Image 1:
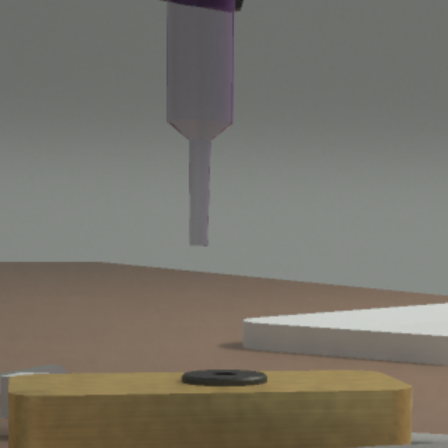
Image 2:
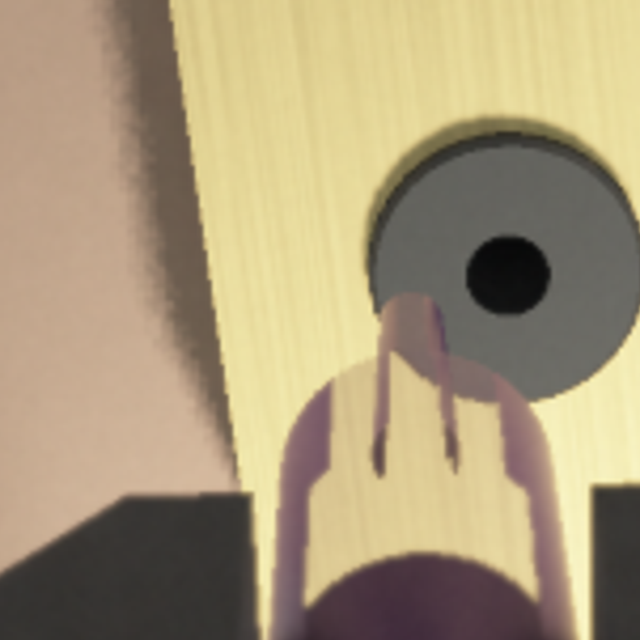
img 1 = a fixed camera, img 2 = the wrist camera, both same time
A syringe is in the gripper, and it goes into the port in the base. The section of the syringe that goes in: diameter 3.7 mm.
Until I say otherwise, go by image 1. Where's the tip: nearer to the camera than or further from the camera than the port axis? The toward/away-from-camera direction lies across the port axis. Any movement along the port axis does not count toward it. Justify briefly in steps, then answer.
Image 1: tip at (198, 245), port at (224, 373)
Image 2: tip at (411, 323), port at (508, 275)
Let g be the gap along the axis, d the offset away from image 1's camera, and s the offset to the right in image 1
s ≈ -4.6 mm
In image 1 it looks 21.7 mm out along the axis: 0.99 g + 0.11 d = 21.7
In image 2 it looks -4.7 mm across the axis (right is positive): 0.99 d - 0.13 s = -4.7
Solving: g = 22.5 mm, d = -5.4 mm
Final answer: Nearer
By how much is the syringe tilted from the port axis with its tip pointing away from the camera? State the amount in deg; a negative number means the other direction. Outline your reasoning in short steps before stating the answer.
If it were straight, the syringe would be seen about 89° from end-on
It's seen about 89° from end-on
Its back end leans 89 - 89 = 0°
Final answer: 0
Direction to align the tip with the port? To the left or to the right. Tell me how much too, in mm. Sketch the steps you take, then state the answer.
Tip at (198, 245), port at (224, 373)
Gap along the axis ≈ 22.4 mm
Pushed straight in, it lands at (197, 377)
Its miss has a component of 27.0 px to the left
Scale that way ≈ 5.88 px/mm
Offset = 27.0 / 5.88 = 4.6 mm
Final answer: 4.6 mm right
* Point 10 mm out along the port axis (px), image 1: (225, 316)
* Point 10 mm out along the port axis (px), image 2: (514, 334)
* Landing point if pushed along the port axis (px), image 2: (408, 190)
